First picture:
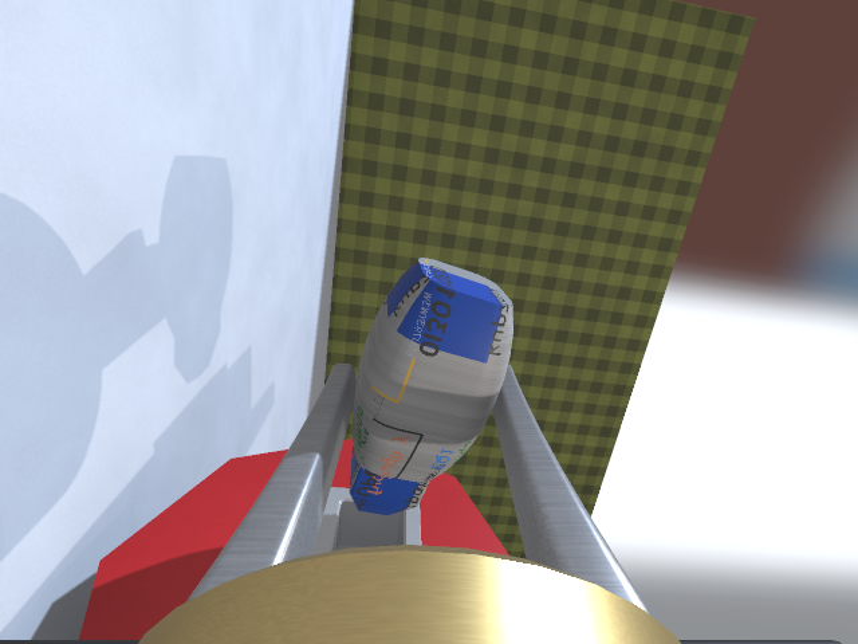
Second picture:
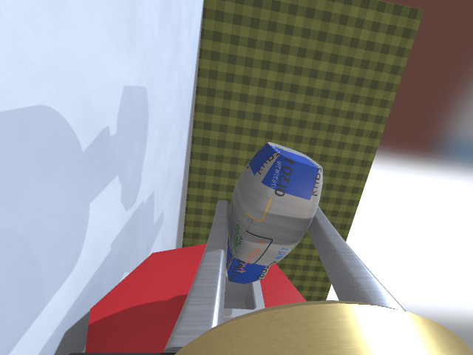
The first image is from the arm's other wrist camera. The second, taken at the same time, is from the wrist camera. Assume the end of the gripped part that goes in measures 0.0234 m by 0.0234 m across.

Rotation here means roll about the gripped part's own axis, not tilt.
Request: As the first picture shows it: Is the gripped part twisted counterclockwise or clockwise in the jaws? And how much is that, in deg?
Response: counterclockwise, 7.3°

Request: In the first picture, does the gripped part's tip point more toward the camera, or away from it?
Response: away
